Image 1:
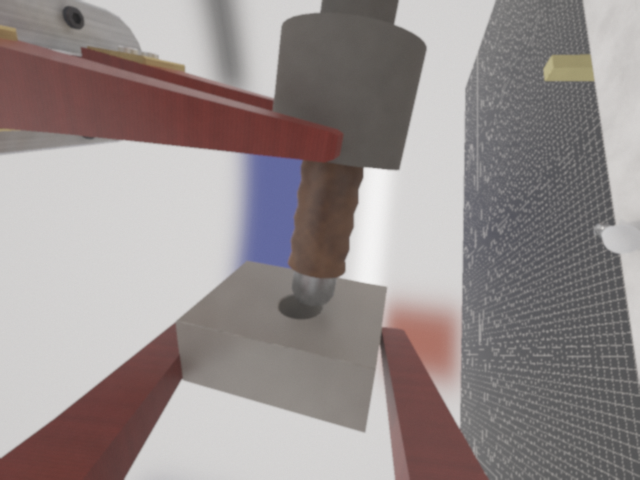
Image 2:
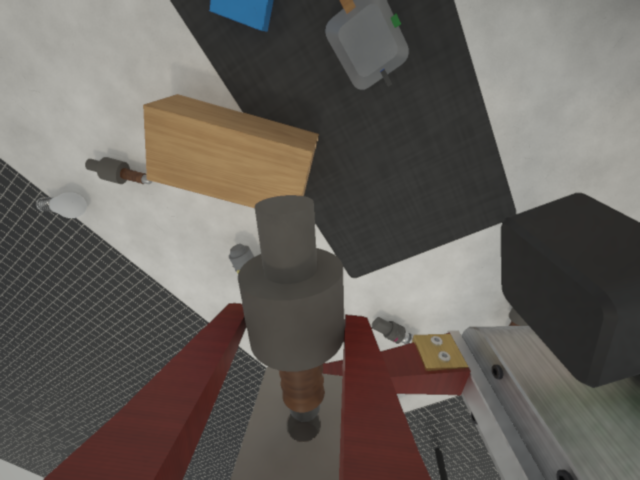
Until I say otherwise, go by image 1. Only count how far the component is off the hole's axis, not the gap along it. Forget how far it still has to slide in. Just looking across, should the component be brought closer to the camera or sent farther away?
farther away
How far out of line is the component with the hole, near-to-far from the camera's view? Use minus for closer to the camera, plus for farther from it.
-0.8 mm
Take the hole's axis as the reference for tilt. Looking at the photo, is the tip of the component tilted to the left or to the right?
To the left.
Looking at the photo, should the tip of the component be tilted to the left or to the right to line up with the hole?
To the right.
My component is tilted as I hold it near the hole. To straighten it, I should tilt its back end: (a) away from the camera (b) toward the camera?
b
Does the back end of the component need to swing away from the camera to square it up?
No
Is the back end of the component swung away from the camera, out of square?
Yes
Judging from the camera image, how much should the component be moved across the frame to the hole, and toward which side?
2.5 mm toward the left
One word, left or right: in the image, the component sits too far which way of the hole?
right
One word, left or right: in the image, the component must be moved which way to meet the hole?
left
